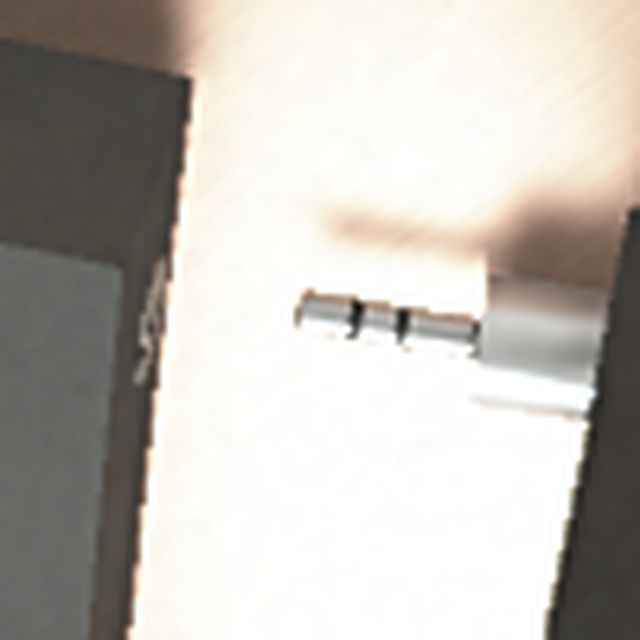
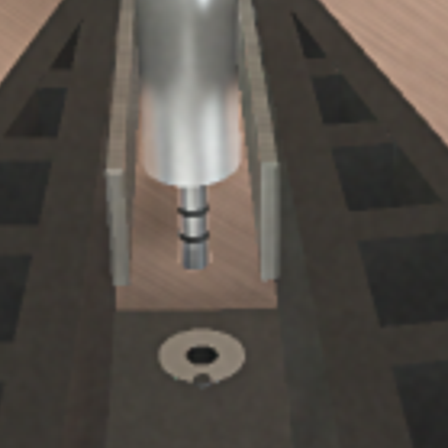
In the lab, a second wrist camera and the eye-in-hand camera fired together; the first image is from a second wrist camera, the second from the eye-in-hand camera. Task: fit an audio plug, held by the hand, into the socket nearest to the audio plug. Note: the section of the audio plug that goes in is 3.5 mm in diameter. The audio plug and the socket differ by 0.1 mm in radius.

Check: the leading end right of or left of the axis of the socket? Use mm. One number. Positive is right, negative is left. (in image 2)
-1.0
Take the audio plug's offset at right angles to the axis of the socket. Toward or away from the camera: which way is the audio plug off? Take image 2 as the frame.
Away from the camera
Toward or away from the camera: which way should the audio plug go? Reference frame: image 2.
Toward the camera
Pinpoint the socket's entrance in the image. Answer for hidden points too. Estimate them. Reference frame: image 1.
[151, 320]
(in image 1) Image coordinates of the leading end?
[296, 309]
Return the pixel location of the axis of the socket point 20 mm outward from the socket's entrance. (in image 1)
[412, 372]
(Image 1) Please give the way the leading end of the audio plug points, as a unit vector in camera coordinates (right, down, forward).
[-0.99, -0.16, -0.05]
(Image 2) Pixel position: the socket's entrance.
[201, 355]
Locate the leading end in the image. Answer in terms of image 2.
[194, 264]
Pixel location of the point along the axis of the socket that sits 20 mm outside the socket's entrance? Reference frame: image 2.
[204, 214]
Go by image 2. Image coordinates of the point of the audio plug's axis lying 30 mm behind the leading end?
[186, 29]
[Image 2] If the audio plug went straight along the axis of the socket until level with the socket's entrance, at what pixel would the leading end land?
[193, 334]
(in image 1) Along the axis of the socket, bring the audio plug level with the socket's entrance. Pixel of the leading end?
[162, 282]
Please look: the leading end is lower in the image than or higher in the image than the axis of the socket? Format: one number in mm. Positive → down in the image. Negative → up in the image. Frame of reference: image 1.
-3.1
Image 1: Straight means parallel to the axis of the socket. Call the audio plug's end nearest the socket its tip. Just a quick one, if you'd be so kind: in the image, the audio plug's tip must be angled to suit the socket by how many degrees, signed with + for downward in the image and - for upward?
-1.7°
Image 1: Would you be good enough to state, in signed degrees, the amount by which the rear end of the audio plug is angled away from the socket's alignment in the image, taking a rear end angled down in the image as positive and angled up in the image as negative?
-1.7°
